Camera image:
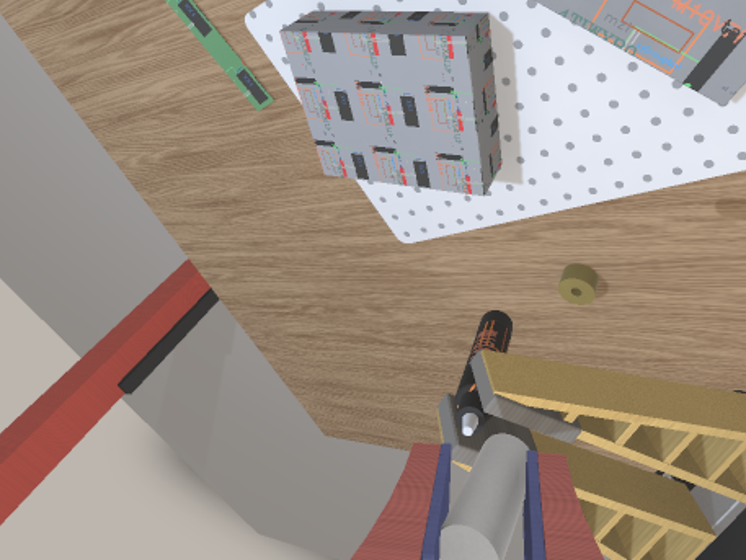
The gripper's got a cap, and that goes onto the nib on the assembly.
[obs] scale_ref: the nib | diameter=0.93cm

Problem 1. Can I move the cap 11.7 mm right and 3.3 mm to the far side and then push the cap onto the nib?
Not yet. That move goes the wrong way. Tilt the cap's tail end 10° right, pivoting on its leading end. Move the cap 11.7 mm left and 3.3 mm to the far side. Then guide it straight on.
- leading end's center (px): [507, 458]
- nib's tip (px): [467, 431]
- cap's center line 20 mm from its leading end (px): [483, 517]
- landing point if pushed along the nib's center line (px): [511, 432]
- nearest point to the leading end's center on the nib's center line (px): [460, 457]
